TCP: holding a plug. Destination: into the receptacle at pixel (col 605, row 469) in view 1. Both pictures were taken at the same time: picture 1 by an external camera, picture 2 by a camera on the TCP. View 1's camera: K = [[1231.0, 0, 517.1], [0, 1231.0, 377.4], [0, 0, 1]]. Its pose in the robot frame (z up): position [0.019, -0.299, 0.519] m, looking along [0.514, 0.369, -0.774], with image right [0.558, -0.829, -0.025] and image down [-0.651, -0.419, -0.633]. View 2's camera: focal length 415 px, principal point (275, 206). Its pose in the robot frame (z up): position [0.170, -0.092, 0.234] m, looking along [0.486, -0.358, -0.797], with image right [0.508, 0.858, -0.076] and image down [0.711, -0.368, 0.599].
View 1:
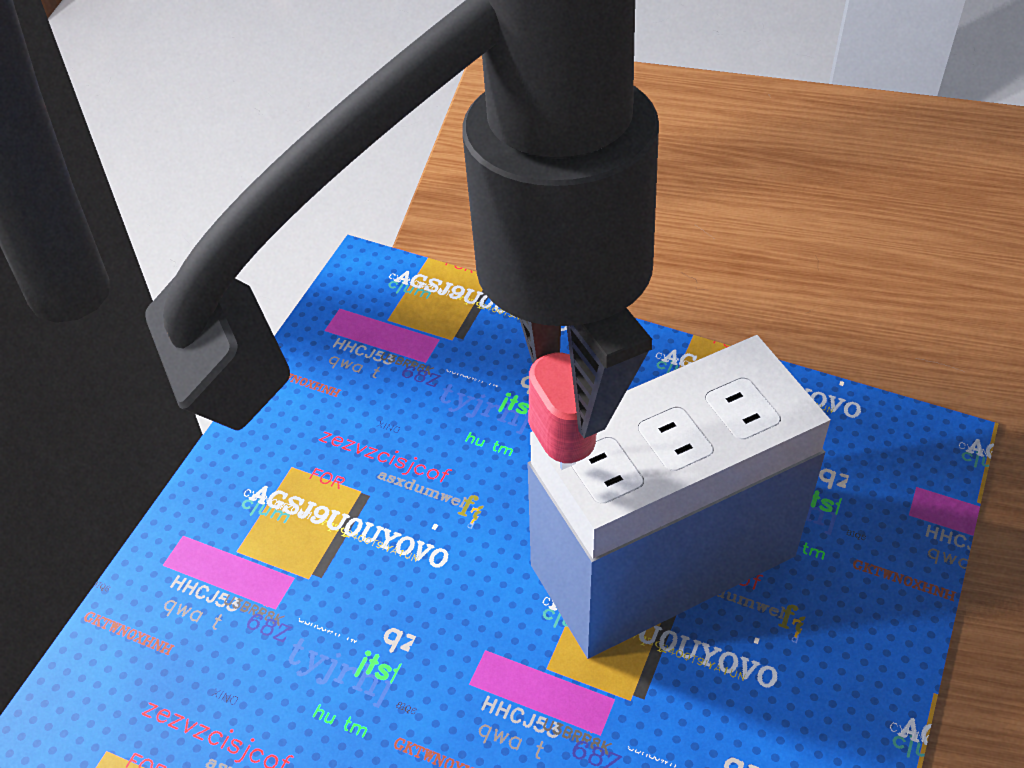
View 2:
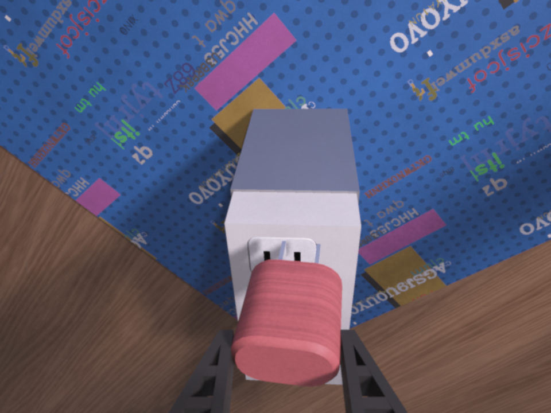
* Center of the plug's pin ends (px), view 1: (560, 454)
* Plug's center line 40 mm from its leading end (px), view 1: (564, 397)
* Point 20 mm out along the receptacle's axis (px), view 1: (607, 440)
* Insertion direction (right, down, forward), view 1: [0.02, 0.63, 0.77]
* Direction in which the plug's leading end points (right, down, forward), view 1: [-0.01, 0.58, 0.82]
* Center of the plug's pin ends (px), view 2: (301, 248)
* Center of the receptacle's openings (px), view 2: (282, 258)
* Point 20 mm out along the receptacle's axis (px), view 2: (278, 294)
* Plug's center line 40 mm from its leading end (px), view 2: (287, 338)
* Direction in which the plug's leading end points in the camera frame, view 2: [0.15, -0.59, 0.79]
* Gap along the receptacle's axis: 11 mm
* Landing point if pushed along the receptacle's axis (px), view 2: (302, 228)
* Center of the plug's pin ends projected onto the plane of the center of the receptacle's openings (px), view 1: (560, 470)

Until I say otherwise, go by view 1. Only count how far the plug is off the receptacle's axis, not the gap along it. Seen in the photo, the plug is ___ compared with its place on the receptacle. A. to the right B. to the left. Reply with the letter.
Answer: B

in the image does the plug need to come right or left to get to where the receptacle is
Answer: right

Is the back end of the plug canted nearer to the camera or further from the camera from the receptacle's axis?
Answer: Nearer

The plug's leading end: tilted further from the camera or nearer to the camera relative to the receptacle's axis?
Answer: Further

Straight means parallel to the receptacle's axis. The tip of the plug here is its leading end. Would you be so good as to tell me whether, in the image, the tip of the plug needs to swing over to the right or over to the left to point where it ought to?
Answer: It needs to swing 2° over to the right.

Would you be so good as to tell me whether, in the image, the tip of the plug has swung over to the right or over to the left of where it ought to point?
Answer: It has swung 2° over to the left.

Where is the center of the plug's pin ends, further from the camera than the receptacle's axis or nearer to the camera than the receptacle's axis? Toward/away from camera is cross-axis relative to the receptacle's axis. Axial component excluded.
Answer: Nearer
